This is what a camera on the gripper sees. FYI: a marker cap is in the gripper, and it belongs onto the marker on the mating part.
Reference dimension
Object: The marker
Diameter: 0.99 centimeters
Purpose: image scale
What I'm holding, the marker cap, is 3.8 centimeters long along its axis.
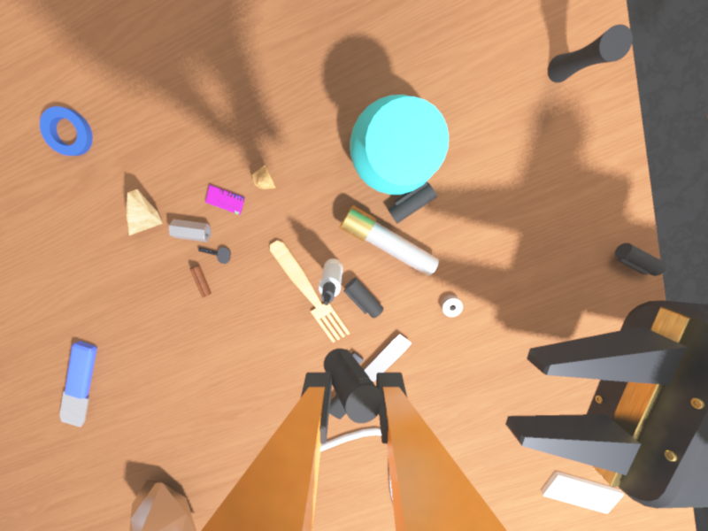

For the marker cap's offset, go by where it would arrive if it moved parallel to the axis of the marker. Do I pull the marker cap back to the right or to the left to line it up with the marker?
left
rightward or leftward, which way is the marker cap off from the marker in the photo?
rightward
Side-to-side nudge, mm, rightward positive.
-10.7 mm
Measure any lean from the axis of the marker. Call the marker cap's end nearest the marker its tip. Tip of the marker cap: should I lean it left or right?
Right.
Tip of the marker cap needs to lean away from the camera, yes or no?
No
